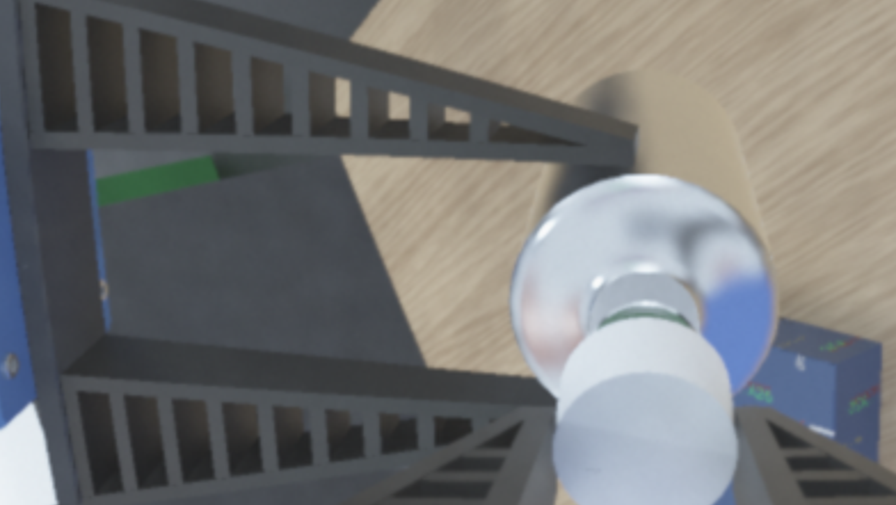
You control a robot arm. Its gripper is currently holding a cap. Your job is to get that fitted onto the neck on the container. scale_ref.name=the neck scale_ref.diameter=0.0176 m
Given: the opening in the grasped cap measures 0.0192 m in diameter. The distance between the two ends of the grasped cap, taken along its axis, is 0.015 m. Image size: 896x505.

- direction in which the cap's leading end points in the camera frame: [0.00, -0.41, 0.91]

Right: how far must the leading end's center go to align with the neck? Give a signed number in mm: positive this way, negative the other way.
0

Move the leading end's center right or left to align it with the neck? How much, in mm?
0 mm
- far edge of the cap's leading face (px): (644, 465)
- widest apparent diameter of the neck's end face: 115 px
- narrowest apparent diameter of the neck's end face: 104 px
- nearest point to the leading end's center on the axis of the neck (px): (644, 442)
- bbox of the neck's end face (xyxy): [587, 303, 701, 407]

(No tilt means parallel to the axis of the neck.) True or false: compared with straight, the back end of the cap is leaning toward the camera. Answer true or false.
false

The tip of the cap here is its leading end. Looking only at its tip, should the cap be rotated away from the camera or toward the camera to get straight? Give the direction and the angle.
Away from the camera, 3°
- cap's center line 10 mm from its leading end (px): (645, 432)
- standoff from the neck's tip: 28 mm
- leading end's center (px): (645, 393)

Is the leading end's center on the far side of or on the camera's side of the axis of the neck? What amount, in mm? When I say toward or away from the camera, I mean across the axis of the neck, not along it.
camera's side, 7 mm

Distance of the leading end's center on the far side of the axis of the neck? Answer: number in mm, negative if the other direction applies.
-7
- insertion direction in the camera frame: [0.00, -0.36, 0.93]
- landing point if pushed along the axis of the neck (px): (645, 312)
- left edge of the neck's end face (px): (586, 356)
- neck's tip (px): (644, 356)
